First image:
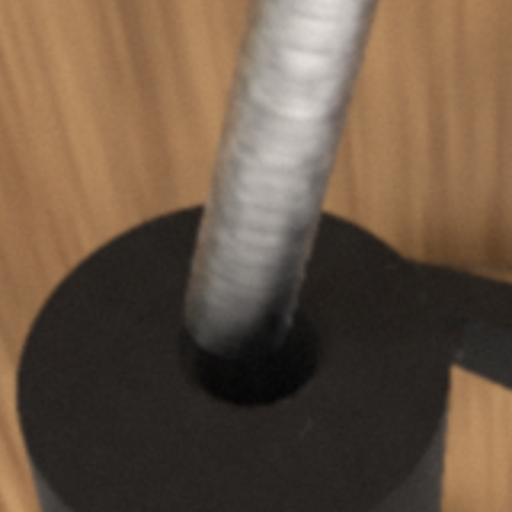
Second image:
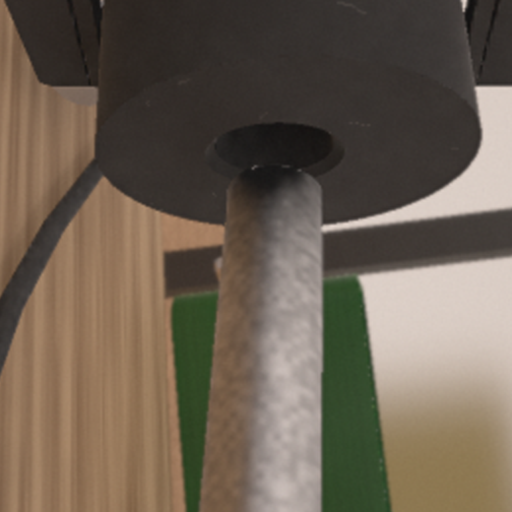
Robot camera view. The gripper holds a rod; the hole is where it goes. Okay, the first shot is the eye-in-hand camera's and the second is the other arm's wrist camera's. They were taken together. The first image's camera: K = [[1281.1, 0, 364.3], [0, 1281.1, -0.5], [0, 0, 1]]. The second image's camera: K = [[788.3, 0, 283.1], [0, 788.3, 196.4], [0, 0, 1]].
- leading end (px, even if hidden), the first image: [235, 320]
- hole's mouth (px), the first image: [254, 344]
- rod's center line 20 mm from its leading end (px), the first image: [269, 183]
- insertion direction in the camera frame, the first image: [-0.01, 0.80, 0.60]
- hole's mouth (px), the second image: [274, 155]
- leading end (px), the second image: [275, 189]
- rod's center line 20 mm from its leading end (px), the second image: [268, 343]
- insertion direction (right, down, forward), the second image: [-0.04, -0.92, 0.39]
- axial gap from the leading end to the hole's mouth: 3.5 mm
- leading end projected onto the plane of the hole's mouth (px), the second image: [274, 162]
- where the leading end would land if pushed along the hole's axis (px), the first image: [237, 341]
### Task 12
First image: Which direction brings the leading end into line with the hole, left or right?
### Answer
right
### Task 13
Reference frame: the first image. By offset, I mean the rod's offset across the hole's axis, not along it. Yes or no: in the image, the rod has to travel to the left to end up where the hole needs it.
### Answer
No
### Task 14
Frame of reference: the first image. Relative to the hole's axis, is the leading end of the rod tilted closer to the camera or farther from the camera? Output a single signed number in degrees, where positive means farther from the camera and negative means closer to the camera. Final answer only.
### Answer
-1
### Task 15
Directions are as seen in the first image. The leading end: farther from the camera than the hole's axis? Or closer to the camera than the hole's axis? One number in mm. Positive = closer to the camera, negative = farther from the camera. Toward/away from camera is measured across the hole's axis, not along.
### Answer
-0.6
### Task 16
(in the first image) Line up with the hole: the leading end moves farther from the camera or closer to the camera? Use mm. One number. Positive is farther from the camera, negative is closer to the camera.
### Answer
-0.6
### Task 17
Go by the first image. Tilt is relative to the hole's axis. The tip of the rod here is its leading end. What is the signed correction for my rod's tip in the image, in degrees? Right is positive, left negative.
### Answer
12°
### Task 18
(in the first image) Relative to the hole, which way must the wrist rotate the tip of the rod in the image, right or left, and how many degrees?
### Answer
Right, 12 degrees
